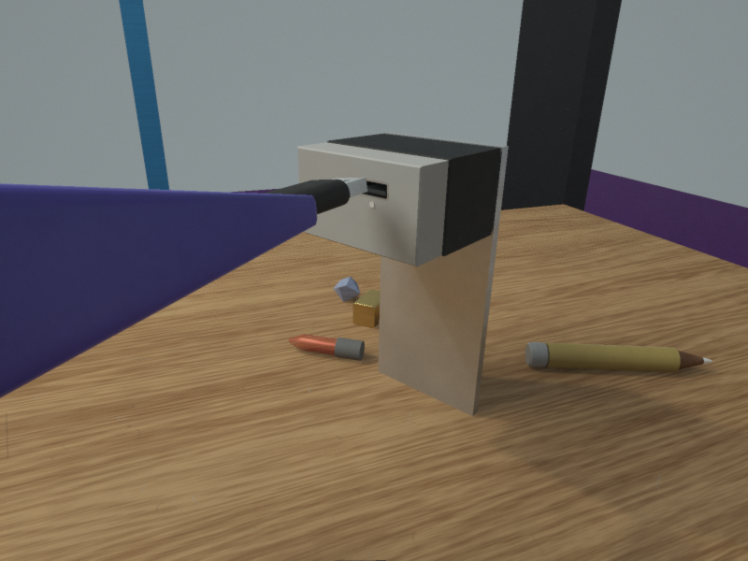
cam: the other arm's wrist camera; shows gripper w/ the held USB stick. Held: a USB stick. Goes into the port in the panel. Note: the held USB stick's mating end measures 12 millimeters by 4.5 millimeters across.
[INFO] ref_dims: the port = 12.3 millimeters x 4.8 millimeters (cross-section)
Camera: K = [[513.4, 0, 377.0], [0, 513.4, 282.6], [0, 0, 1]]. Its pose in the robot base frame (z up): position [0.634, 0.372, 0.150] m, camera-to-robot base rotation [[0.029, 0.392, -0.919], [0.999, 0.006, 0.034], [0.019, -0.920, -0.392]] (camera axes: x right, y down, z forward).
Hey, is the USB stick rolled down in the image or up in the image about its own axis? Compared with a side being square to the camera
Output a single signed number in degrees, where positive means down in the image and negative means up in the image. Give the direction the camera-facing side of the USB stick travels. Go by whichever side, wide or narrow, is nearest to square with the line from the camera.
+12.6
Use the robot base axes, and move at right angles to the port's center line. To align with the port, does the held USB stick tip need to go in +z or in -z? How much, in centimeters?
-z, 0.29 cm
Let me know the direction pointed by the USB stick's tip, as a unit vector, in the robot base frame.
[-0.82, 0.57, 0.01]
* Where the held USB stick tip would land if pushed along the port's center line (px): [372, 180]
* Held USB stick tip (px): [351, 184]
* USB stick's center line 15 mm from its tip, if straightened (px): [317, 192]
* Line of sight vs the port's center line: 41.7°
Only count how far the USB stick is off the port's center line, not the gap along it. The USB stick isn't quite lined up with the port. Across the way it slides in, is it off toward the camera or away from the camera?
toward
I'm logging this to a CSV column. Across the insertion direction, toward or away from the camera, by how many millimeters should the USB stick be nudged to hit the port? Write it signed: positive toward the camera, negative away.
-0.7
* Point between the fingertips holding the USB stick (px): [280, 208]
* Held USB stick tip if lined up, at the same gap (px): [352, 194]
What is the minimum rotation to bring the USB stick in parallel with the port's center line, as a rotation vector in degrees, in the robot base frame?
[0, -1, -7]
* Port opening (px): [372, 189]
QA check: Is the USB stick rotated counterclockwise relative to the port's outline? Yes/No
Yes
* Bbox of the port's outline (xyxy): [358, 179, 387, 199]
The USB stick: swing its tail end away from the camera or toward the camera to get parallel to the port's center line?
Away
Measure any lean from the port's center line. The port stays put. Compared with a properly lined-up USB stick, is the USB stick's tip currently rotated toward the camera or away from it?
The tip is rotated 6.2° away from the camera.
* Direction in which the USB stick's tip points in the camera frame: [0.55, -0.33, 0.77]
